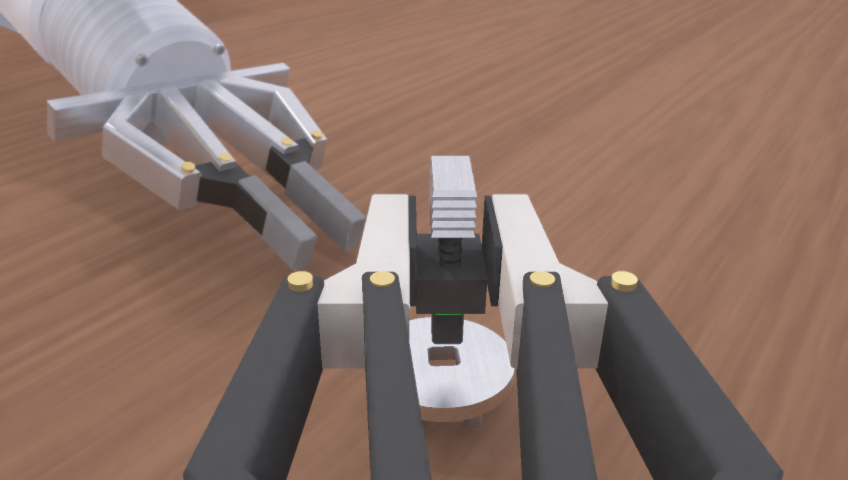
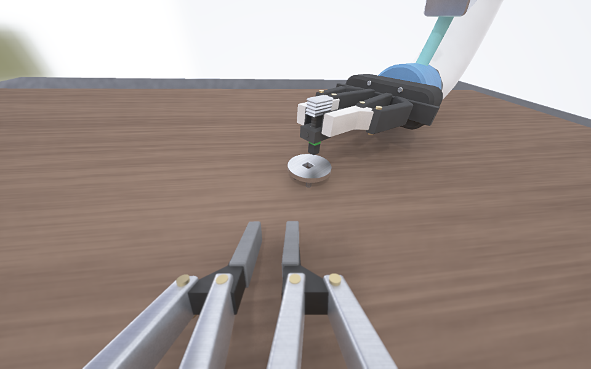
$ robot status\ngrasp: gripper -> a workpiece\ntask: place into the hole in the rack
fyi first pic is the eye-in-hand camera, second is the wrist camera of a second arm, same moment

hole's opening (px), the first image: (443, 355)
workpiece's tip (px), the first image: (446, 335)
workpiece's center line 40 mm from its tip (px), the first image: (451, 193)
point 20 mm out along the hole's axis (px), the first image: (445, 292)
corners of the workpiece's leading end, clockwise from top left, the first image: (430, 325), (461, 325), (463, 345), (431, 345)
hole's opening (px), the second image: (308, 165)
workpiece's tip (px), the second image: (313, 152)
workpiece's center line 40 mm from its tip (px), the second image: (319, 105)
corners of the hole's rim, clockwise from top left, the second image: (301, 165), (307, 161), (314, 165), (308, 168)
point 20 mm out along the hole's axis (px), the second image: (309, 145)
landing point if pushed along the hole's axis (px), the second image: (312, 162)
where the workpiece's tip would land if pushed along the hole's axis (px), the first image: (445, 369)
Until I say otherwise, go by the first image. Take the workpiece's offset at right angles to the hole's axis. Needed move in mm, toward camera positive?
-5.7 mm
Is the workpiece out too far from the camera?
No
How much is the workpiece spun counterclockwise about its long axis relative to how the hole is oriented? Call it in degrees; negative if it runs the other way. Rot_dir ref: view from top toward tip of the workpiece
-3
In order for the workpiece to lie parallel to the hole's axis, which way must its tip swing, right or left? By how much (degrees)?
0°
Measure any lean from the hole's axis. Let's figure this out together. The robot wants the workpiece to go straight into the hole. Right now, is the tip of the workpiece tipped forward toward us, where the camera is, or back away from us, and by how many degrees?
Back away from us, 2 degrees.
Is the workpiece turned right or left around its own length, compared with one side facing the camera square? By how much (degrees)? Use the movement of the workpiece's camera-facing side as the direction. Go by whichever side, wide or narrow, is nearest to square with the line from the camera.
right, 4°
